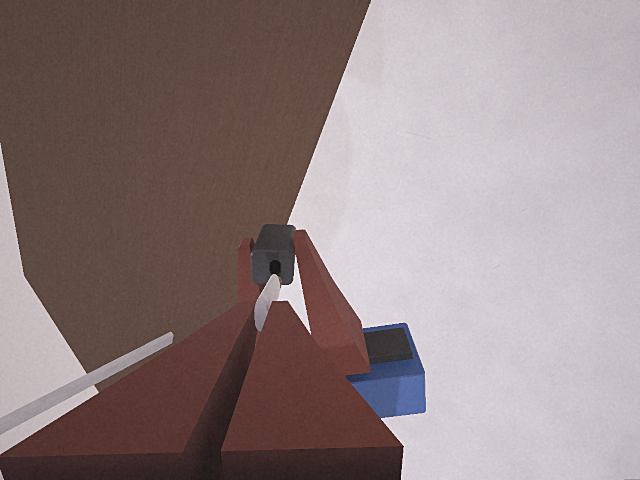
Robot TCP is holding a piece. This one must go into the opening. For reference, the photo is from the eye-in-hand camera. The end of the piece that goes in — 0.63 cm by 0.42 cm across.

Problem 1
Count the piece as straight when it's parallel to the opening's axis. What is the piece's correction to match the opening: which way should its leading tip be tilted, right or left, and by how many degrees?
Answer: Left, 6.3 degrees

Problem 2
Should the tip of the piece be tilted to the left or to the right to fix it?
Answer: The tip should be tilted to the left.

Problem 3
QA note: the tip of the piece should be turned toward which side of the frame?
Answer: Left

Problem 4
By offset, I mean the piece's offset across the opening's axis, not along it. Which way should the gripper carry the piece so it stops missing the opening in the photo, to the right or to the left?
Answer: It should carry it to the left.

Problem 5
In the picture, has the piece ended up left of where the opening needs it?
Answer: No

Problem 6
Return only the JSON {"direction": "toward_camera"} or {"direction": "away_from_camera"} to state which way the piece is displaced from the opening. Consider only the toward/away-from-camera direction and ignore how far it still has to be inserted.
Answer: {"direction": "away_from_camera"}

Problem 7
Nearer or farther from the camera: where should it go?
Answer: nearer

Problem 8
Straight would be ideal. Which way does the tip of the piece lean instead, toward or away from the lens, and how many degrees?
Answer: Away from the lens, 3.4°

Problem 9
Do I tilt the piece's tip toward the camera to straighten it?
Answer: Yes.
